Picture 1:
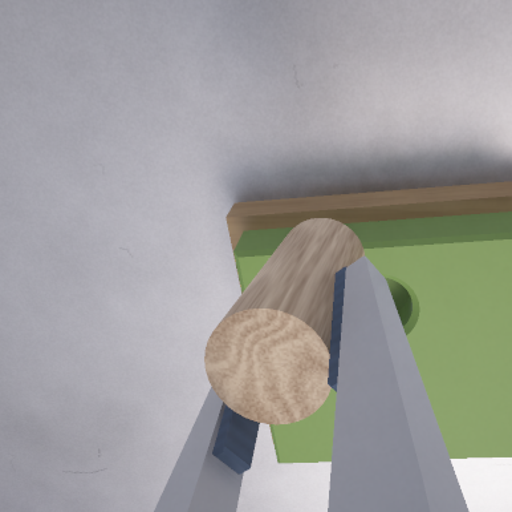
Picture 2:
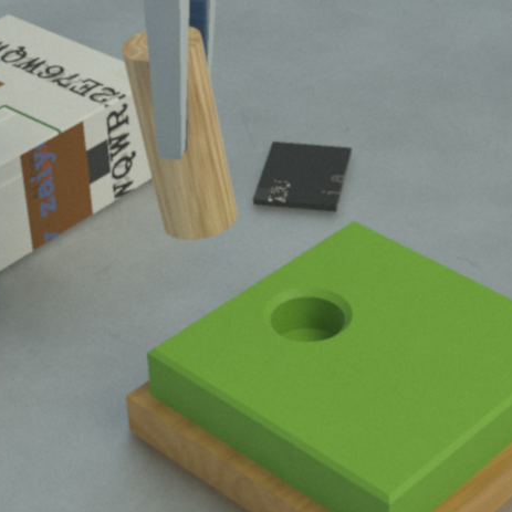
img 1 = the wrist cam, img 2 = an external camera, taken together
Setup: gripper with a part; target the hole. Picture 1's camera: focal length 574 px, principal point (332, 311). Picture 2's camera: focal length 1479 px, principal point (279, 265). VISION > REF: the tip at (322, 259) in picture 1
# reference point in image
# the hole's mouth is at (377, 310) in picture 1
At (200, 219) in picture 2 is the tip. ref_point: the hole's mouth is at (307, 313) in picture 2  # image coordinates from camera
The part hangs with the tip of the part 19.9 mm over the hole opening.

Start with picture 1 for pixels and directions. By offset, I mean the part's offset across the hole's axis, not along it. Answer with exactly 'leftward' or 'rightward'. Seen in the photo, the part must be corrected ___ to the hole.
rightward
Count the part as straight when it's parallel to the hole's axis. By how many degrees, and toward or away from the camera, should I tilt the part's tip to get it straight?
7.1 degrees, toward the camera.
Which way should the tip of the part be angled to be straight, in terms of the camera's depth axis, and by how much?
Toward the camera, 7.1°
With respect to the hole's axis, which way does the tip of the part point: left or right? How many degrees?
4.9° right
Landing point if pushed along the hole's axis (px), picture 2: (203, 289)
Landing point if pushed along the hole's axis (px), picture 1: (329, 221)
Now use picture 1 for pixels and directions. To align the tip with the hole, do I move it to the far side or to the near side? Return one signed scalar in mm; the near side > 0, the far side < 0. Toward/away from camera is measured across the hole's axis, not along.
-23
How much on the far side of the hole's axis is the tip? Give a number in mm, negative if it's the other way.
-23
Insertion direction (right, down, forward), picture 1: [0.07, -0.51, 0.86]
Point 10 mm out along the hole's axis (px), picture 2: (307, 278)
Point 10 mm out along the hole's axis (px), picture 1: (377, 333)
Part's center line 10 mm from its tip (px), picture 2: (191, 181)
